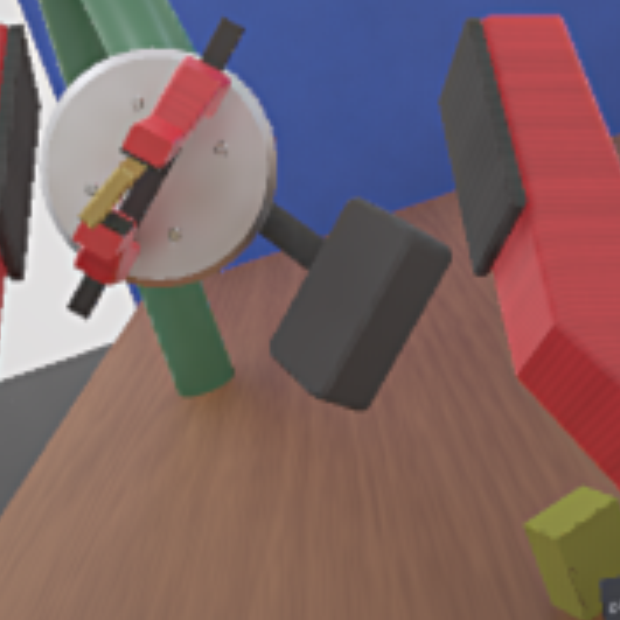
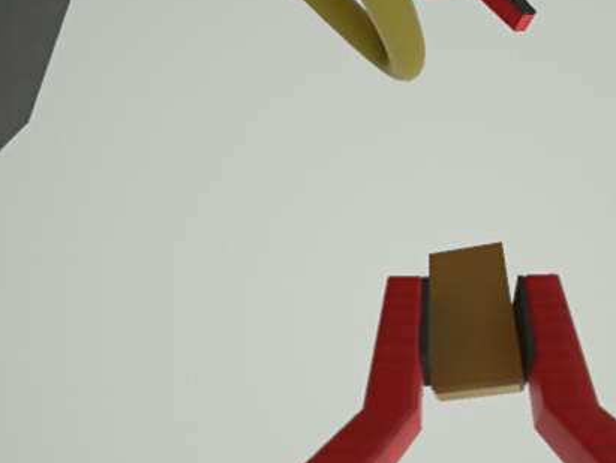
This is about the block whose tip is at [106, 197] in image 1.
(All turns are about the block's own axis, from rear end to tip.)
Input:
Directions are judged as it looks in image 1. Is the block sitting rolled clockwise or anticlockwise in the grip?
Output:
Clockwise
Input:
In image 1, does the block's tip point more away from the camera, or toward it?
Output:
Toward
